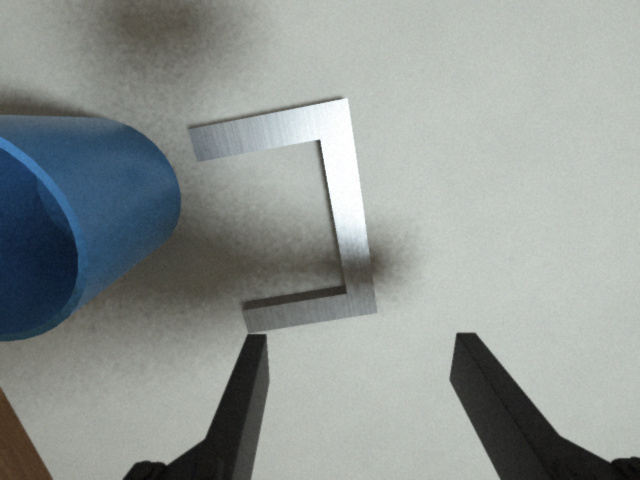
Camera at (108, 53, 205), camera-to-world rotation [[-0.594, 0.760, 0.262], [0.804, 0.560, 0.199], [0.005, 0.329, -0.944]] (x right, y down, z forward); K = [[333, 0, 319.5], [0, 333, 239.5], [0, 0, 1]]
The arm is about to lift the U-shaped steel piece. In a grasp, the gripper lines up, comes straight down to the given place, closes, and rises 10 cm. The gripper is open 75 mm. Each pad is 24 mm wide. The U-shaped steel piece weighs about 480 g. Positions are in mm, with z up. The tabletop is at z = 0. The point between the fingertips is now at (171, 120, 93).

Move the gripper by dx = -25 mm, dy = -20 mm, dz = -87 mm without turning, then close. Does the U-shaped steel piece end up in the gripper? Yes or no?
Yes
